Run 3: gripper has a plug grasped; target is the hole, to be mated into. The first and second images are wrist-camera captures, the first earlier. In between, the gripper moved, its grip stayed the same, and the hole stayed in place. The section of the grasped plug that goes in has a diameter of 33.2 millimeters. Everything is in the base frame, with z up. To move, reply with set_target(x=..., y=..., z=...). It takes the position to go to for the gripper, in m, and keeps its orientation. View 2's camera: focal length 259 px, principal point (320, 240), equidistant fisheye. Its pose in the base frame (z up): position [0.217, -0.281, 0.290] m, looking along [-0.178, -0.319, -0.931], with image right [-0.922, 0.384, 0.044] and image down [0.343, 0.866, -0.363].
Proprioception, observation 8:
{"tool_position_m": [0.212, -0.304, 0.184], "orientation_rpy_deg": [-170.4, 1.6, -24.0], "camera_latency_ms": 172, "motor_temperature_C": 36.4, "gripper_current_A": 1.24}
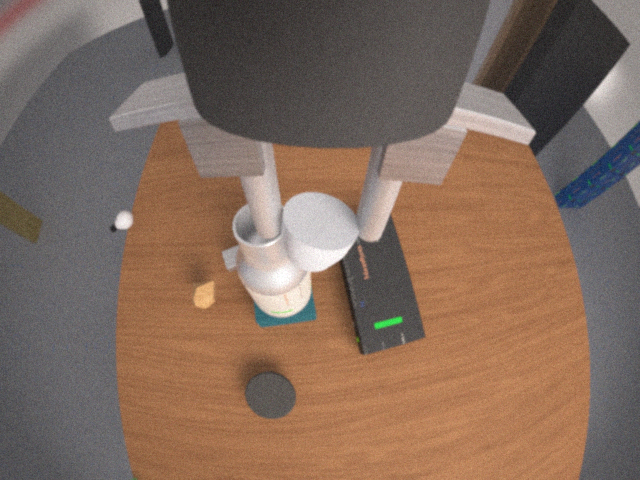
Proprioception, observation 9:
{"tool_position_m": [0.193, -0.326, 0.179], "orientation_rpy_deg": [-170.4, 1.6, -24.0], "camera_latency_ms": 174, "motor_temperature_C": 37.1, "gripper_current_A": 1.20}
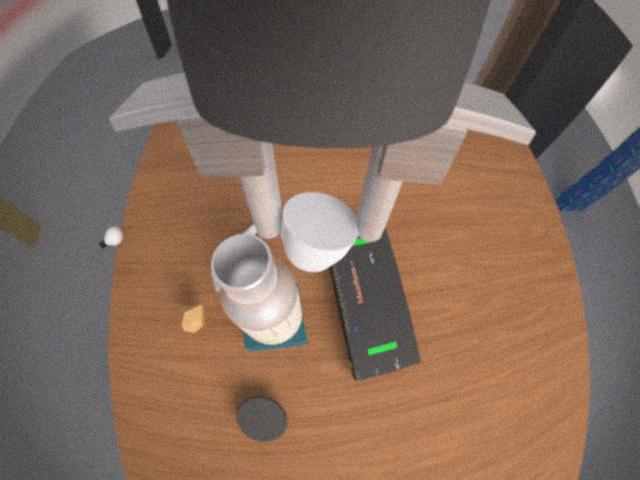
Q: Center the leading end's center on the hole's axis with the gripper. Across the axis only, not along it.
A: set_target(x=0.230, y=-0.343, z=0.177)
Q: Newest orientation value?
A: [-170.4, 1.6, -24.0]
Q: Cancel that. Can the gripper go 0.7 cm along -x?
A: set_target(x=0.186, y=-0.326, z=0.179)
